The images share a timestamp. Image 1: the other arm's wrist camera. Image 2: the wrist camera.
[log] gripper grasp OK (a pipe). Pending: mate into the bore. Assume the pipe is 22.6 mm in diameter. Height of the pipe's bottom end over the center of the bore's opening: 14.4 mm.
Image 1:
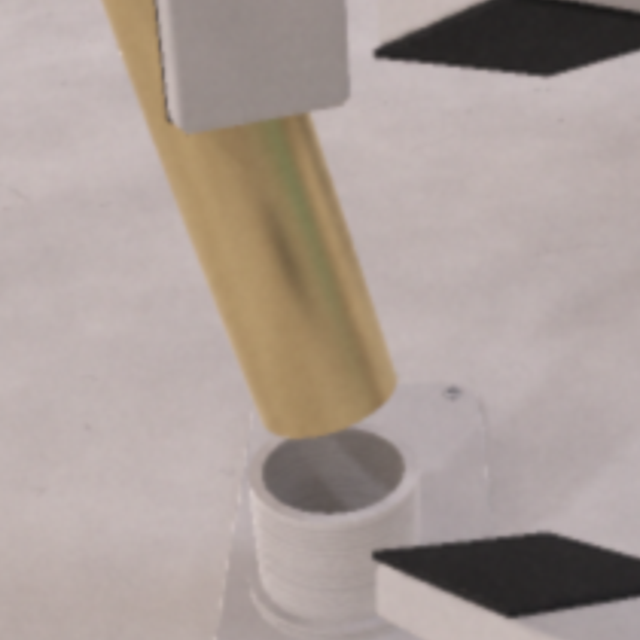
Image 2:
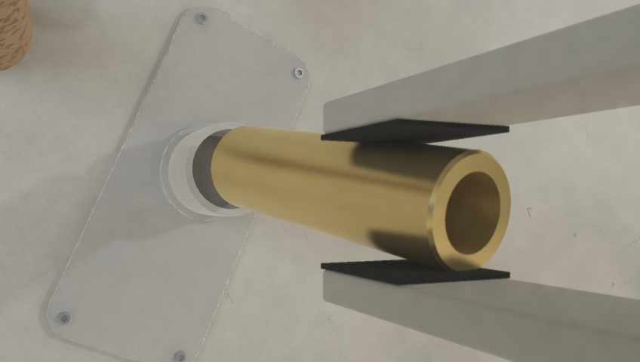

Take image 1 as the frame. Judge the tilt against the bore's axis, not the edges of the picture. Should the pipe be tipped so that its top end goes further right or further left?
right
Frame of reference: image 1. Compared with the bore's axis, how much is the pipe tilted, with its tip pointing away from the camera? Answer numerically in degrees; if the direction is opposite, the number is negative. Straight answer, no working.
-4.4
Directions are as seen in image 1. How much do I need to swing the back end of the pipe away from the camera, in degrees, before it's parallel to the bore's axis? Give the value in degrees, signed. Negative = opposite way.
-4.4
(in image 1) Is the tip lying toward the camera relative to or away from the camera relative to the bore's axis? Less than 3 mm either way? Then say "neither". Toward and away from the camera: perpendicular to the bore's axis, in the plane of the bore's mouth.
neither
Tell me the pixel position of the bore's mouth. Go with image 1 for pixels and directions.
(333, 468)
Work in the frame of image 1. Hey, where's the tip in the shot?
(328, 396)
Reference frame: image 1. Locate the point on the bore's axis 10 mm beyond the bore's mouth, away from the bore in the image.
(329, 418)
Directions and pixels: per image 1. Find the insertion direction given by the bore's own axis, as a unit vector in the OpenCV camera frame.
[0.04, 0.88, 0.47]
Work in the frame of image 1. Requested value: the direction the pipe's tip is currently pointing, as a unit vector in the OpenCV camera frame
[0.29, 0.87, 0.40]
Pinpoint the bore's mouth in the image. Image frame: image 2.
(231, 169)
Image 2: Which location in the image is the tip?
(248, 166)
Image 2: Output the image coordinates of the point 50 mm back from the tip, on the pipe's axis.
(370, 191)
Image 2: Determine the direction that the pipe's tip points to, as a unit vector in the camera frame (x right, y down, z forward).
[-0.60, -0.13, 0.79]
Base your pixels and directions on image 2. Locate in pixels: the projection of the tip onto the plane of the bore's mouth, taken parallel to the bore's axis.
(231, 168)
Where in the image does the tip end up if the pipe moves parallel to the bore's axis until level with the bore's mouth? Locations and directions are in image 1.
(333, 468)
